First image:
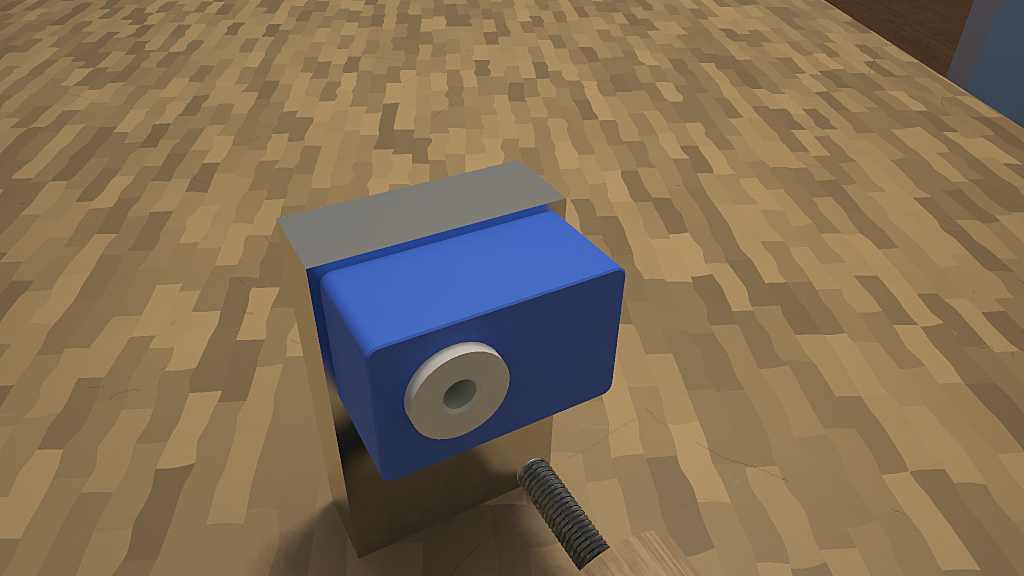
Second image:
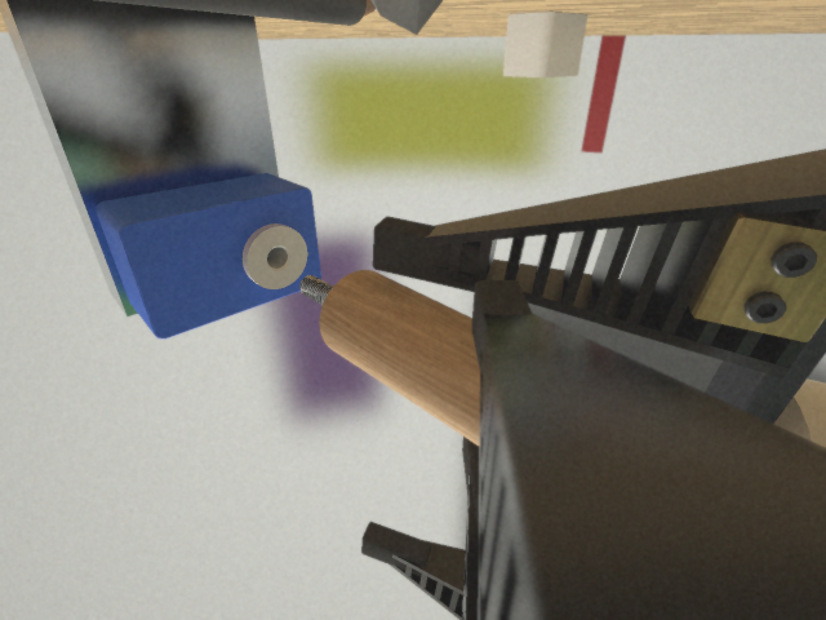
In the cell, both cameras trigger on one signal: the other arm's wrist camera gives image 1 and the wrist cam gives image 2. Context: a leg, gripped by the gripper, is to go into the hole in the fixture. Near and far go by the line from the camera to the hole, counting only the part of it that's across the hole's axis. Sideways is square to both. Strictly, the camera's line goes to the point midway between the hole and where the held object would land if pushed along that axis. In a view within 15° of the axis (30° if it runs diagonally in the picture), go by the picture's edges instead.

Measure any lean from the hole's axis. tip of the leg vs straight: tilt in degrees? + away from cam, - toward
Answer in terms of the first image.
-2°
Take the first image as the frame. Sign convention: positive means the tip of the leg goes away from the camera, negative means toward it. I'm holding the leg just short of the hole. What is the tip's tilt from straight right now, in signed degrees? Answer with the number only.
-2
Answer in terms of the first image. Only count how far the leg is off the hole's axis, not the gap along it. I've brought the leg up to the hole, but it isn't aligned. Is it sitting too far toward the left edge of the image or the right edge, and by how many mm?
The right edge, 2 mm
